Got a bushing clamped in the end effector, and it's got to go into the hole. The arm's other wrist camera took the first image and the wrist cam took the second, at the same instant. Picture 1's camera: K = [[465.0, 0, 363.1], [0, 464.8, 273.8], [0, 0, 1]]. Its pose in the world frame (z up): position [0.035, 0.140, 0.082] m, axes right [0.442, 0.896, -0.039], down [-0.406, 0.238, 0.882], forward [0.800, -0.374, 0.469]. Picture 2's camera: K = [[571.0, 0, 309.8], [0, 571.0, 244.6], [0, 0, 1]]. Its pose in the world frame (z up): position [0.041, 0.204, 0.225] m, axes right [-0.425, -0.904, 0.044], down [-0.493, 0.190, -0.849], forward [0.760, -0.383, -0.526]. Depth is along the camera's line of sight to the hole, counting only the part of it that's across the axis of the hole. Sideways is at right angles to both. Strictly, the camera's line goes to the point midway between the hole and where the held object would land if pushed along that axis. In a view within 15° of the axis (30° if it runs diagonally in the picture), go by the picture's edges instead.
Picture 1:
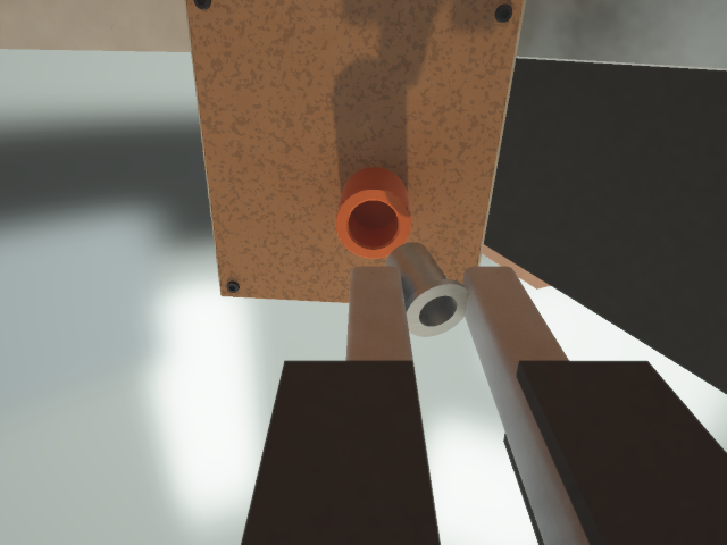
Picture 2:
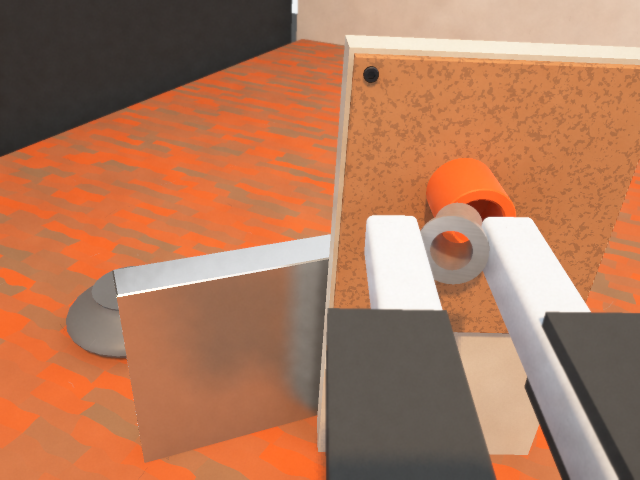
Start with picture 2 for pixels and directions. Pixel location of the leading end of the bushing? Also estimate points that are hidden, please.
[458, 225]

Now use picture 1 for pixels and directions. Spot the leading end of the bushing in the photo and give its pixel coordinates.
[407, 261]

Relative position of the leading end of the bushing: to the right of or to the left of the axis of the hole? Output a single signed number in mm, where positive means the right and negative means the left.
10.1

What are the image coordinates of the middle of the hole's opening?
[373, 224]

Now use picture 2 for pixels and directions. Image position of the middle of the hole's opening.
[478, 223]

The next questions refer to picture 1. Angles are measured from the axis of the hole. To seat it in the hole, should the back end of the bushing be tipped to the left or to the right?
left

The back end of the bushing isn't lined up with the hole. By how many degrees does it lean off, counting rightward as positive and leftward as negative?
+18°

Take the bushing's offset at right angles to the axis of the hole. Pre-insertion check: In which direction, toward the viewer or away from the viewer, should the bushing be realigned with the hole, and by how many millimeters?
Toward the viewer, 7.1 mm

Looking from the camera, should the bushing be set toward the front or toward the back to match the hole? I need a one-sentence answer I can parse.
It should be set toward the front.

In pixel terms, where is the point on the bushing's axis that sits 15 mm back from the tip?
[426, 293]

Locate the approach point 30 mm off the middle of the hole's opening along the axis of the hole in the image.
[371, 267]

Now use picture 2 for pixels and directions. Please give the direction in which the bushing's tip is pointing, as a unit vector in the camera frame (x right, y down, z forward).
[0.31, -0.32, 0.90]

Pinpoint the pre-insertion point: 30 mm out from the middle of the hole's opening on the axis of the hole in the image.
[507, 277]

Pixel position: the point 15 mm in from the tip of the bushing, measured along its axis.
[453, 241]

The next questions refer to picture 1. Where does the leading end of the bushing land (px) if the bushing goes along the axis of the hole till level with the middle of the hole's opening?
[405, 243]

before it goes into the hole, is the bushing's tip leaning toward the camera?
yes

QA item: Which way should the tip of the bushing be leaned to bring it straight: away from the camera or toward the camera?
The tip should be leaned 13° away from the camera.

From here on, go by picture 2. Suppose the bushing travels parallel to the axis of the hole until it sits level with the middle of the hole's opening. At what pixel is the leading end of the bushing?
[448, 205]

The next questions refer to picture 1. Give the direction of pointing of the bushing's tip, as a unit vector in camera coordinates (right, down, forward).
[-0.29, -0.61, 0.73]

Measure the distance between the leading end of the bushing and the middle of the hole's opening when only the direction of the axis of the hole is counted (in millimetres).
12.7

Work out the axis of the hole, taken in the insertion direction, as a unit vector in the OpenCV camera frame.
[0.04, -0.47, 0.88]
